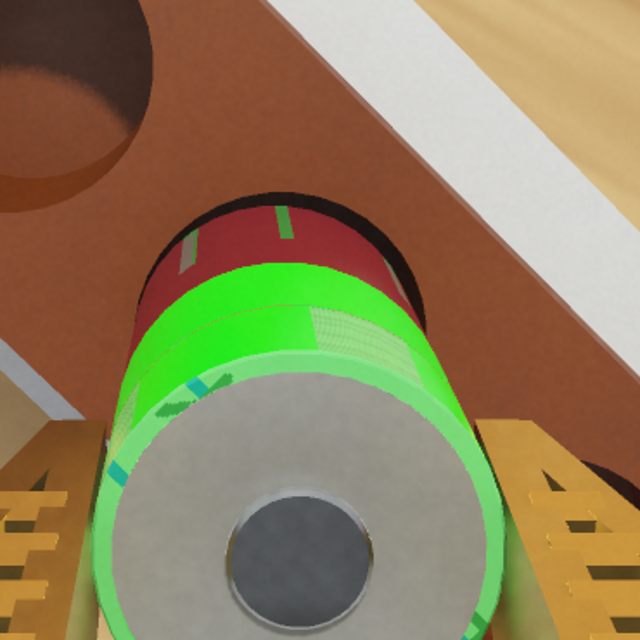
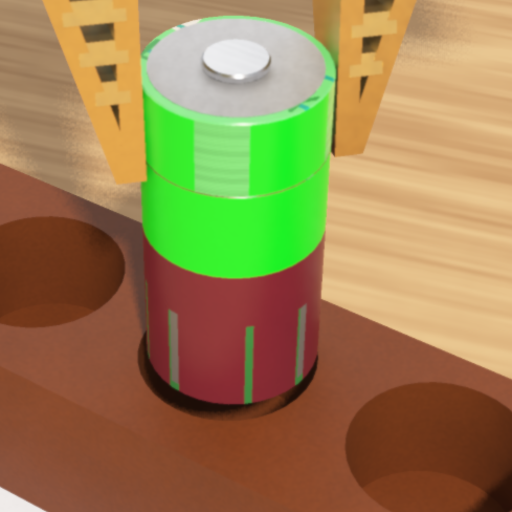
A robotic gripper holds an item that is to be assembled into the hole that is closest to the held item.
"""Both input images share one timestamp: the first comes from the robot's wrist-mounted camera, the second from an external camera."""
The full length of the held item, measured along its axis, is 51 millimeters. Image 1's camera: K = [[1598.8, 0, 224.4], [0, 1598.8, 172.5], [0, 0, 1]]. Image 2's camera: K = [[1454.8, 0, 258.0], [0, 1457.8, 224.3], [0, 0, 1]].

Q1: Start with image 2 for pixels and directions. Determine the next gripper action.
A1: Move the item 0.7 mm left. Then push it straight in.
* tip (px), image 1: [273, 342]
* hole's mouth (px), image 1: [280, 336]
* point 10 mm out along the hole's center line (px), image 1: [284, 365]
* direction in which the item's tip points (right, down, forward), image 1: [0.00, -0.16, 0.99]
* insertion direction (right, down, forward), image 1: [0.00, -0.16, 0.99]
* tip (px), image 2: [232, 343]
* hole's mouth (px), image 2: [227, 354]
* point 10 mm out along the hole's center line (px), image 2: [228, 305]
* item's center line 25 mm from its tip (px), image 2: [234, 215]
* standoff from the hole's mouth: 2.0 mm
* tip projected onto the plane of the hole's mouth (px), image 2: [232, 353]
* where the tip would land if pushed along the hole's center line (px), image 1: [273, 336]
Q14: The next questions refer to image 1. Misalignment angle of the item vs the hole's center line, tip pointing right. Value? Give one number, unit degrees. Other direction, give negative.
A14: 0
